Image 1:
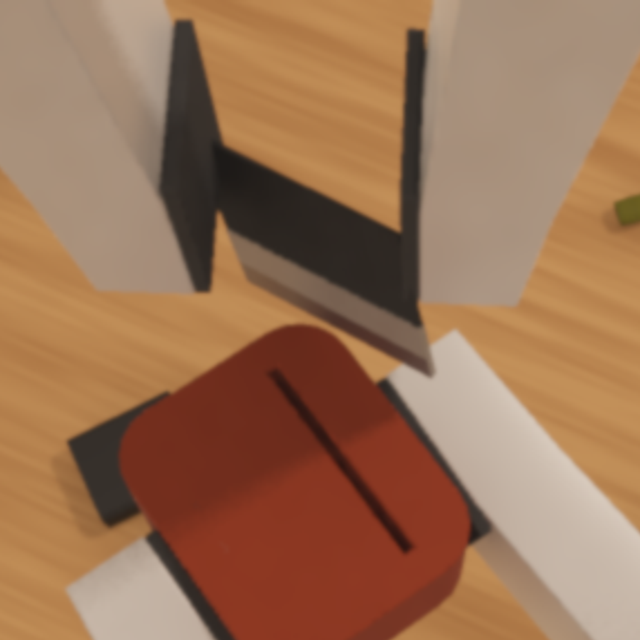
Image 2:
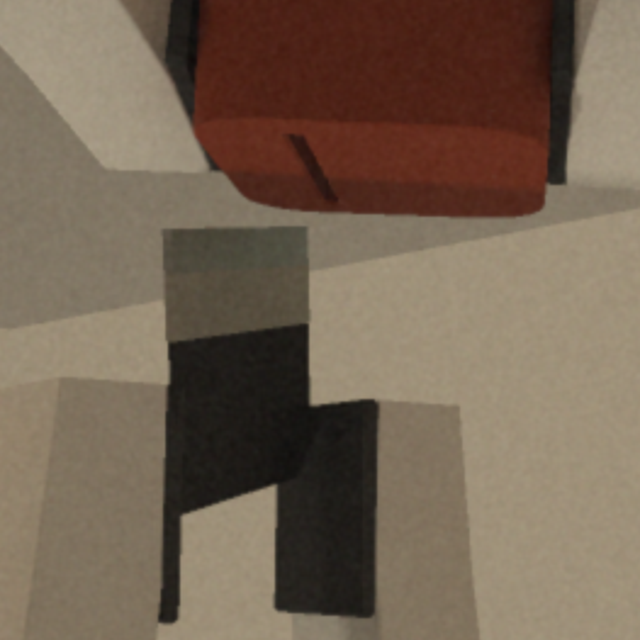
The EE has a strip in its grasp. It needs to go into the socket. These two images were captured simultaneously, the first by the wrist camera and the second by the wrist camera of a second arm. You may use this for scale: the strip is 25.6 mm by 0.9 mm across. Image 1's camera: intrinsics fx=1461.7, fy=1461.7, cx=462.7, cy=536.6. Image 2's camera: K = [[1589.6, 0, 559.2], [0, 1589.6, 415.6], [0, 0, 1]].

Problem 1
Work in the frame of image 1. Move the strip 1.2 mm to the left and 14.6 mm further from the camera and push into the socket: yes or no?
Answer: No. That move goes the wrong way. Tilt the strip's back end 8 degrees to the right and 9 degrees nearer to the camera, pivoting on its leading end. Twist it 20 degrees clockwise, as seen from its back end. Move the strip 1.2 mm to the left and 14.6 mm nearer to the camera. Then push it straight in.
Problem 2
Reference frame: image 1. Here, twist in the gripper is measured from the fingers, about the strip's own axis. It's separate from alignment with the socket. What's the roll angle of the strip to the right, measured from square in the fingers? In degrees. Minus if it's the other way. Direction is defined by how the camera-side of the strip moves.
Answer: -32
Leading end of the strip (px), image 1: (339,326)
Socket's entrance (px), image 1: (339,458)
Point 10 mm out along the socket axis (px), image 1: (336,426)
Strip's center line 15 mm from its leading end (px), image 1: (312,247)
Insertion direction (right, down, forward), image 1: [-0.05, 0.28, 0.96]
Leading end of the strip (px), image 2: (240,227)
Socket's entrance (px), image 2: (314,173)
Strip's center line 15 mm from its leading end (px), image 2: (245,382)
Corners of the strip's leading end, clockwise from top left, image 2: (163,228), (299,226), (306,226), (172,228)
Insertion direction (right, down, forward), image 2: [0.03, -1.00, 0.08]
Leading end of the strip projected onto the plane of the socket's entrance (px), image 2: (242,198)
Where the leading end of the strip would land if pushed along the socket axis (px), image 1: (340,336)
